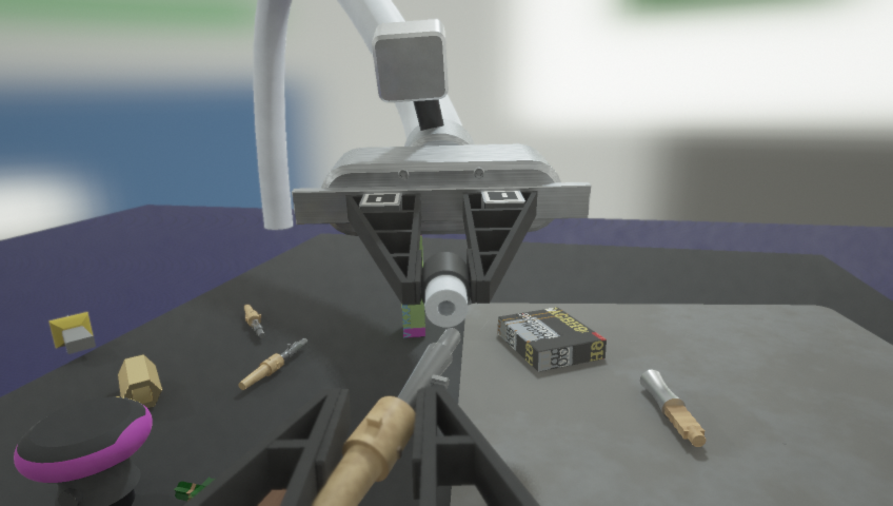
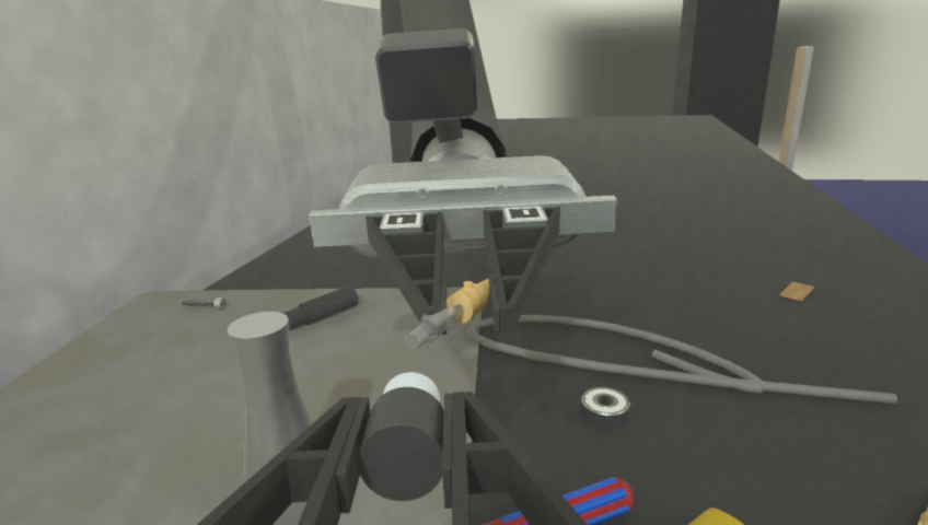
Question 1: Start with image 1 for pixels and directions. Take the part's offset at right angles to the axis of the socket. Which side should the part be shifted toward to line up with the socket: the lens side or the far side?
the far side
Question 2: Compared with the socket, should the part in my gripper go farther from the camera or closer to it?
It should go farther from the camera.
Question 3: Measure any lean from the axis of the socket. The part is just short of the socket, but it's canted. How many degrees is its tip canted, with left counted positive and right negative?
-24°
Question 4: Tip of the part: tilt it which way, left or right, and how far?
24° to the left
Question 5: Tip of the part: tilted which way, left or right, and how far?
24° to the right
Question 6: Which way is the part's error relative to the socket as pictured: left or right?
Right
